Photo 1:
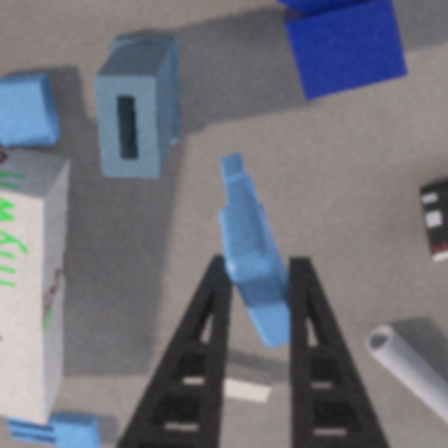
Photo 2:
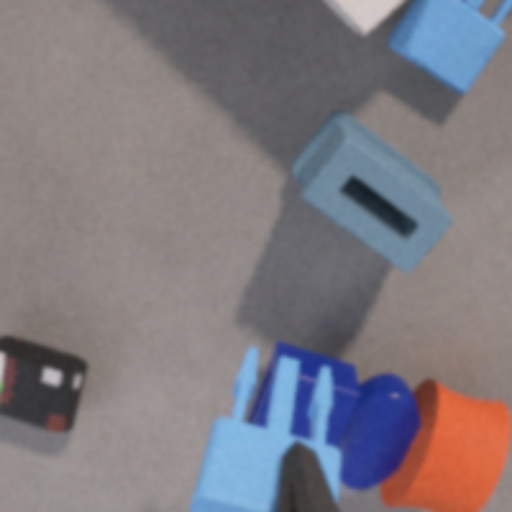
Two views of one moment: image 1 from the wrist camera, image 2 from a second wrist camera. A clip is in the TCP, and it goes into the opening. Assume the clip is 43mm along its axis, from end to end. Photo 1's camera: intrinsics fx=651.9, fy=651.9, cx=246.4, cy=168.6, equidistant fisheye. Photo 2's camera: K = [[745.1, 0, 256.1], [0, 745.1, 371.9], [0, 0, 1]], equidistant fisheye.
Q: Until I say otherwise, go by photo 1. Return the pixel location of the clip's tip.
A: [242, 184]

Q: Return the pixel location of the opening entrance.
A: [127, 128]

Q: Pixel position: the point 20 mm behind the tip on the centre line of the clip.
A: [252, 232]

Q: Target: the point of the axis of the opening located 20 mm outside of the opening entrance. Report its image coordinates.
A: [111, 163]

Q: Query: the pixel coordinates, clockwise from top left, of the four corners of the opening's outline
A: [115, 95], [135, 95], [139, 160], [120, 159]

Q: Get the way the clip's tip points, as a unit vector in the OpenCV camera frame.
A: [-0.11, -0.48, 0.87]

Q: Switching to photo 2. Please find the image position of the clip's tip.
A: [287, 366]

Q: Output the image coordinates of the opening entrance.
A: [379, 208]

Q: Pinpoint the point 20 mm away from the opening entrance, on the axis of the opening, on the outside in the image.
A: [391, 236]

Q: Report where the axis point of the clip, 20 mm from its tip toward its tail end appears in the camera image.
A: [276, 431]

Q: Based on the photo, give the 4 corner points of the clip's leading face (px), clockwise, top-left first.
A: [249, 346], [330, 368], [324, 386], [243, 364]

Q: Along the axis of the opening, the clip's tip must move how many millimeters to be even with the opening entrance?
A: 25.8 mm

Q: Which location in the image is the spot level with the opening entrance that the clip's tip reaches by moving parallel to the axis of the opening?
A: [287, 313]

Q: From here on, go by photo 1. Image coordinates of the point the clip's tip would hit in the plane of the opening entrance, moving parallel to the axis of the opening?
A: [246, 135]

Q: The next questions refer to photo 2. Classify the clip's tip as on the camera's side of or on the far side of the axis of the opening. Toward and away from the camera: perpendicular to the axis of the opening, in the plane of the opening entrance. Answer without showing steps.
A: Far side

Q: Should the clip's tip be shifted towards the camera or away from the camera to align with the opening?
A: Towards

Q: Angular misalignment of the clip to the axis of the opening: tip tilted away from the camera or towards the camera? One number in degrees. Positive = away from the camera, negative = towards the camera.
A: -6

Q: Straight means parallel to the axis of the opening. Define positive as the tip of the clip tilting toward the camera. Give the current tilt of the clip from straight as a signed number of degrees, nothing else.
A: 6

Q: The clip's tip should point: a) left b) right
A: a

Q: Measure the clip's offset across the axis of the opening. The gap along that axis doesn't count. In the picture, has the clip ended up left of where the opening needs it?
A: Yes

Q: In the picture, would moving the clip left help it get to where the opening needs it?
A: No

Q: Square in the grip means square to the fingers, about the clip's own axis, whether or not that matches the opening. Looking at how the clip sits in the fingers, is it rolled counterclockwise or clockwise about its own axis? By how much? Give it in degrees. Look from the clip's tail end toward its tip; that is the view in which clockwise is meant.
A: 21° counterclockwise

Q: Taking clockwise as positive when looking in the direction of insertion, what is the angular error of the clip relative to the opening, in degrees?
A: -21°
